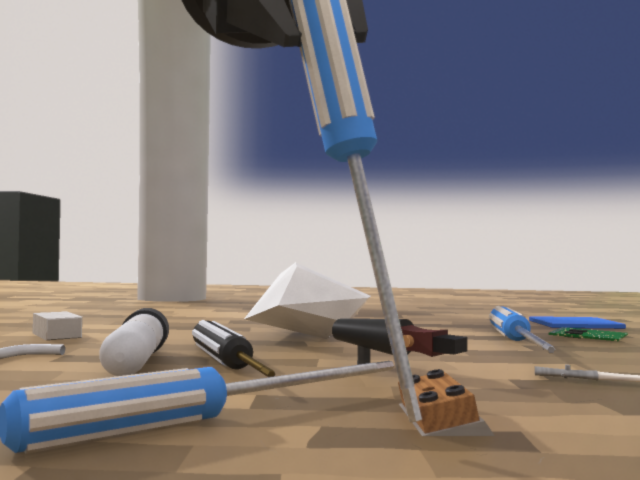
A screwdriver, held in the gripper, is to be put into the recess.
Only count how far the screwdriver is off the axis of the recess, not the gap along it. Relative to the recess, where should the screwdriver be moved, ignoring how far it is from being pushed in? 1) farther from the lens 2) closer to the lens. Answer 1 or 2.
1

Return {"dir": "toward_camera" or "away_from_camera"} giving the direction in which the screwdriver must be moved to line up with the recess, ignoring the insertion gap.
{"dir": "away_from_camera"}

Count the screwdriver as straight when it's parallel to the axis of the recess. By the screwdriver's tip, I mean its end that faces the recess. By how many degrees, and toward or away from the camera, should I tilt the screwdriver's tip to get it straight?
9 degrees, away from the camera.

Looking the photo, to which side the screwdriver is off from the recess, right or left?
Left

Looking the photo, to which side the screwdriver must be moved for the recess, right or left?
Right

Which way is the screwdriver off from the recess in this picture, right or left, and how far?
Left, 6 mm
